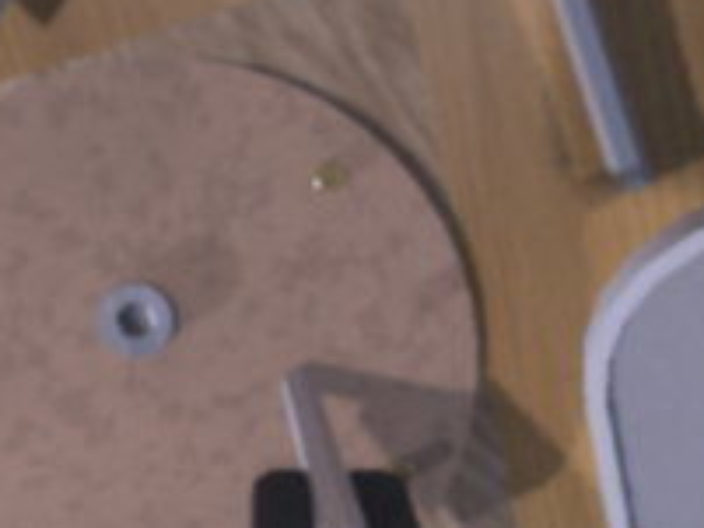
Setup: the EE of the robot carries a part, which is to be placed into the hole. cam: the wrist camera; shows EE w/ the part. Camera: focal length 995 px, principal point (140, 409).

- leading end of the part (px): (297, 381)
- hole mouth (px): (134, 321)
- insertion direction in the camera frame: [0.07, -0.33, 0.94]
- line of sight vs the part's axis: 21°
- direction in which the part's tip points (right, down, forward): [0.04, -0.38, 0.93]
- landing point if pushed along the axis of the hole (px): (296, 378)
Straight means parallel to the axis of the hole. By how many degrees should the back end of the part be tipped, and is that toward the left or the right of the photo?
2°, toward the left.
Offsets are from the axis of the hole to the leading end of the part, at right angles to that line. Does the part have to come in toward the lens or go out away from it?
in
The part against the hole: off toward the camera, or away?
away
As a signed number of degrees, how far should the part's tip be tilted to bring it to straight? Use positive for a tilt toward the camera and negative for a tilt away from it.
-3°
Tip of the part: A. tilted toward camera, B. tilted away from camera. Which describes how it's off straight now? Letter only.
A
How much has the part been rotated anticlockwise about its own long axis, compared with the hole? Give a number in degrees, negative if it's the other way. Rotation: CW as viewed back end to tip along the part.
-18
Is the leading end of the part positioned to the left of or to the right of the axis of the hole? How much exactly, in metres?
0.023 m right
